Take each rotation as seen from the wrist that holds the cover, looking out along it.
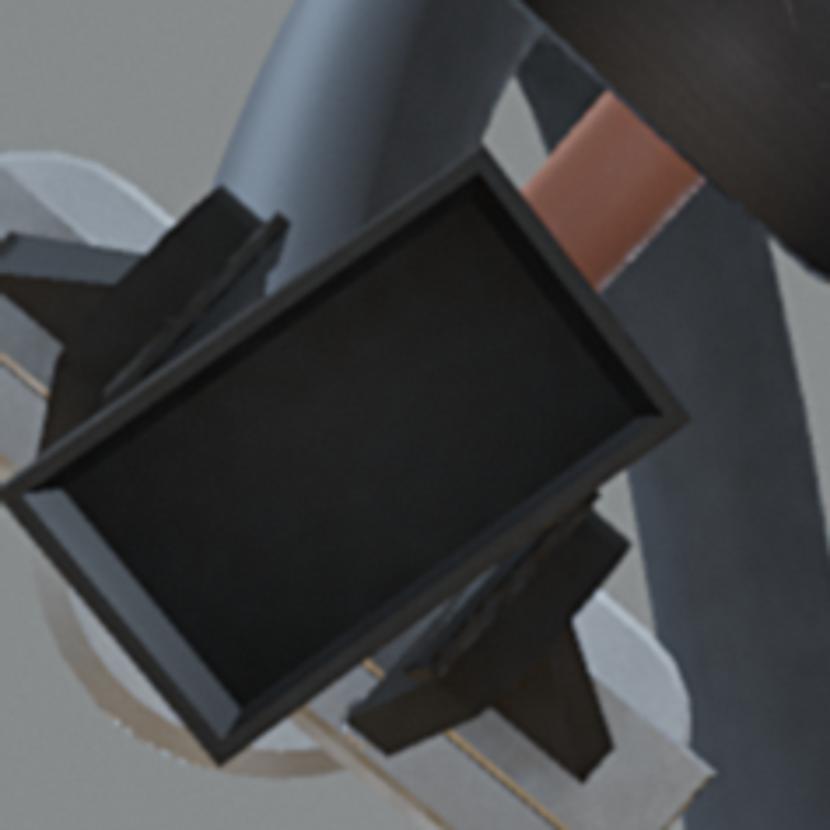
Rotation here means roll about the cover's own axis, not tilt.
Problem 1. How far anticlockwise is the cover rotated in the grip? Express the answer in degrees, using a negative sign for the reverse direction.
11
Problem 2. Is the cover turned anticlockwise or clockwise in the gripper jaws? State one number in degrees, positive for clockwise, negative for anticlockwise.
-11
